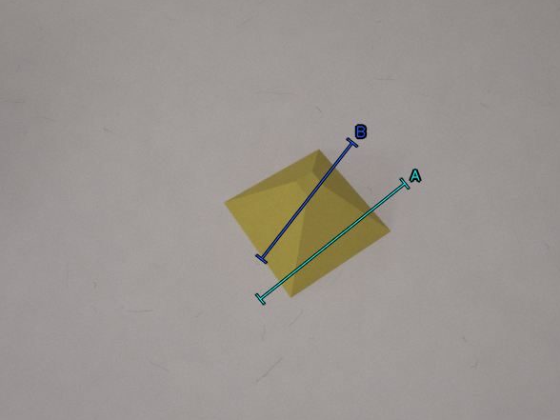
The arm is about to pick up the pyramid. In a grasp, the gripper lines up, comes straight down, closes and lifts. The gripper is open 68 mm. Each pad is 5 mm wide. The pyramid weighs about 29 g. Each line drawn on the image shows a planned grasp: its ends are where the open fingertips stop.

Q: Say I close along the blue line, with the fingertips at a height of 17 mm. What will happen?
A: It slips out of the fingers as they lift.
